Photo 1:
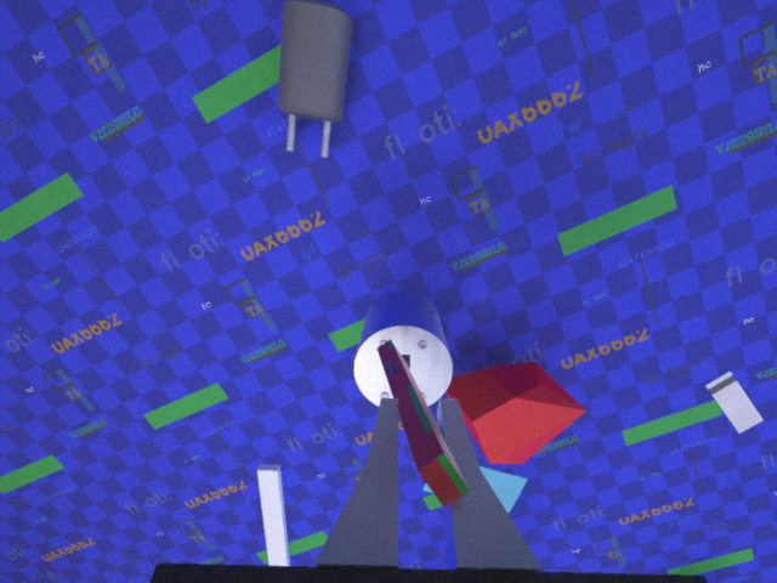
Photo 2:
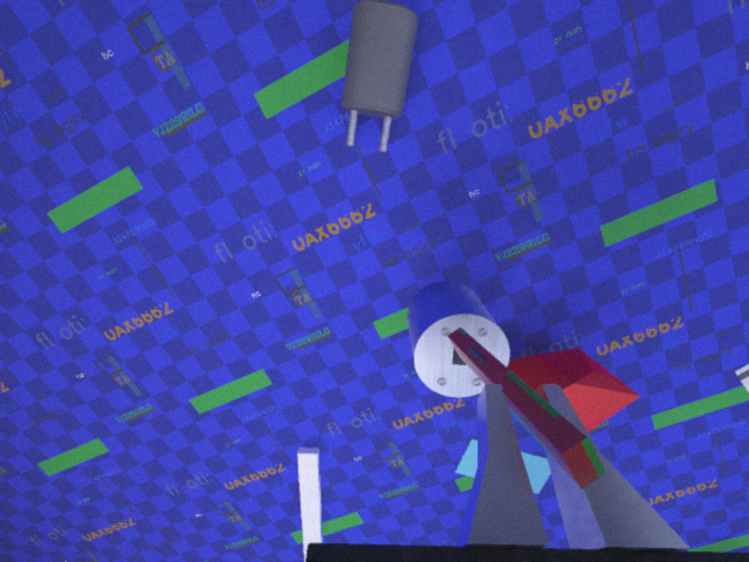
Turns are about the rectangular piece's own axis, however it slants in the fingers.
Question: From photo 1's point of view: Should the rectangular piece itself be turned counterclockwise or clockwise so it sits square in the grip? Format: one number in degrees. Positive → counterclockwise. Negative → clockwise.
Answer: -32

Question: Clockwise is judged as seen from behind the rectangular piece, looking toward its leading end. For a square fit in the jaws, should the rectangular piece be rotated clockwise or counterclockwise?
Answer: Clockwise

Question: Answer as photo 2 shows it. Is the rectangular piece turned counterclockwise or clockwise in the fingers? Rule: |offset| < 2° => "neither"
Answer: Counterclockwise

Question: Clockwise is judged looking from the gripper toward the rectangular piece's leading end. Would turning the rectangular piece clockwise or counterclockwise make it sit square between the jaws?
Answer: Clockwise
